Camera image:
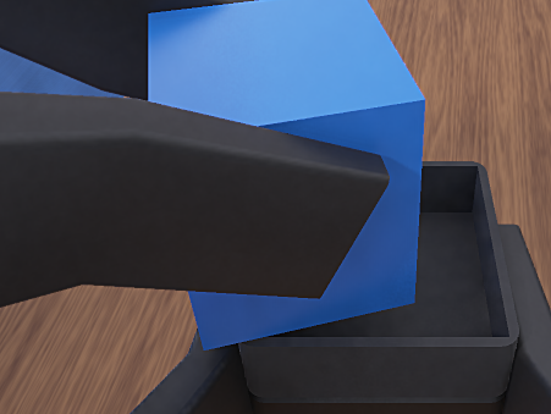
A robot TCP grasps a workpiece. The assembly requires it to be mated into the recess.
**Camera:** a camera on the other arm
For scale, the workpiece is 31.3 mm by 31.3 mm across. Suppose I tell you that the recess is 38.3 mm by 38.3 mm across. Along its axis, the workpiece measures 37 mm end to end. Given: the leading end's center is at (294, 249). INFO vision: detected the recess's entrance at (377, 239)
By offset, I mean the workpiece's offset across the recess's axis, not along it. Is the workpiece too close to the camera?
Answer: Yes.
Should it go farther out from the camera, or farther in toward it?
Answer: Farther out from the camera, 1.2 mm.
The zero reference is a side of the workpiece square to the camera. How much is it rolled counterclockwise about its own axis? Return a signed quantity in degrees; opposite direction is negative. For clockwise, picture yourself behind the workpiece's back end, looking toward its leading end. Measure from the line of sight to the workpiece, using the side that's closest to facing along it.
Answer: 5
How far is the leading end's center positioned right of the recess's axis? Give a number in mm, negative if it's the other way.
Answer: -13.8
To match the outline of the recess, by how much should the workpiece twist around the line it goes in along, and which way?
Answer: Clockwise, 15°.
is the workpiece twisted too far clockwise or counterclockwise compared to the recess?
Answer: counterclockwise
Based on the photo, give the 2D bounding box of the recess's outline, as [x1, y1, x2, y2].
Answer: [245, 166, 509, 337]
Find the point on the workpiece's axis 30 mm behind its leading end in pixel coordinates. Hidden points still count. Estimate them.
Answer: (278, 98)
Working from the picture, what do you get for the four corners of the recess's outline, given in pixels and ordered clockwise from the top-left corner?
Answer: (277, 166), (477, 166), (509, 337), (245, 337)
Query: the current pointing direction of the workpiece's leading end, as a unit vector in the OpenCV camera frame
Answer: [0.00, 0.80, 0.61]
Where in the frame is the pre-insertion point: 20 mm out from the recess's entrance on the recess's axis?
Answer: (377, 146)
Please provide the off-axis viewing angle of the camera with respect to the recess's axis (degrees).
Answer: 43°
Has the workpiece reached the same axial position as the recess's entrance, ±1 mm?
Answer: yes
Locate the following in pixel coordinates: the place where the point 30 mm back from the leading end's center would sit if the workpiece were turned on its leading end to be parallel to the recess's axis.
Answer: (278, 98)
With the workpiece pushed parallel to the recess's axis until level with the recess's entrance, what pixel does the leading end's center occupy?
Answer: (294, 250)
